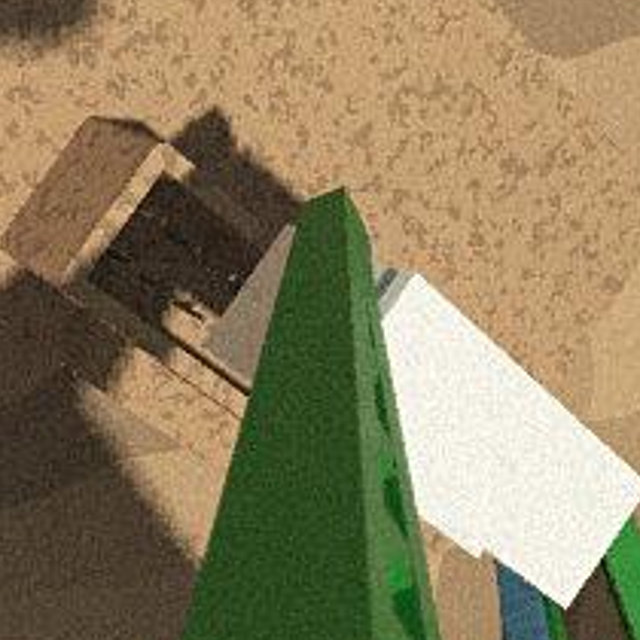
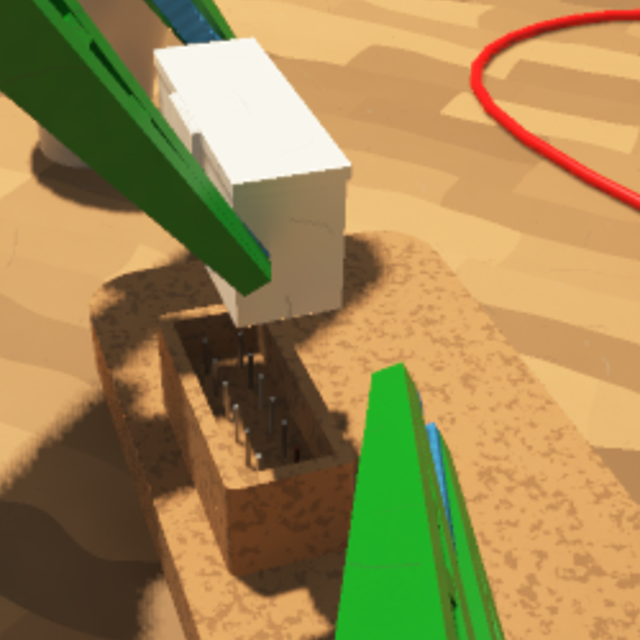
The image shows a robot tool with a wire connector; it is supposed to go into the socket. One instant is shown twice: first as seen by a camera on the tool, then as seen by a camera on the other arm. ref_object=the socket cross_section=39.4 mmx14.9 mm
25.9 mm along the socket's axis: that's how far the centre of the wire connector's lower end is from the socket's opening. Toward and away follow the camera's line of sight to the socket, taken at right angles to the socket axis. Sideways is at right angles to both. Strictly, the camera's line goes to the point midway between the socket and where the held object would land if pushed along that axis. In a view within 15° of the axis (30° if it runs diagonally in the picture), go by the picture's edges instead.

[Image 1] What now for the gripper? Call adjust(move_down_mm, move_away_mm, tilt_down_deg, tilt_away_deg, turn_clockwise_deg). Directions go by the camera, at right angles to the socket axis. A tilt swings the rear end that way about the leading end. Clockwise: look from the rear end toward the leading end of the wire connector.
adjust(0.1, 0.0, 0, 0, 0)
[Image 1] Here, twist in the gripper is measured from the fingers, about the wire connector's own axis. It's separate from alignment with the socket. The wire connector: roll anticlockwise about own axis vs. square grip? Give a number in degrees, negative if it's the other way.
+17
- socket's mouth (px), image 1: (241, 315)
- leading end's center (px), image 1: (365, 382)
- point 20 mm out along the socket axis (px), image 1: (333, 365)
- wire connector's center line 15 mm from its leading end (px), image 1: (452, 430)
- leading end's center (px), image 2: (246, 243)
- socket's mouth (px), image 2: (248, 383)
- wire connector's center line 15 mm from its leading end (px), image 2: (244, 149)
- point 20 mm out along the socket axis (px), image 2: (246, 278)
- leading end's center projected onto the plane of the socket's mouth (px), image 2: (249, 383)
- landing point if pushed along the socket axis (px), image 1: (241, 314)
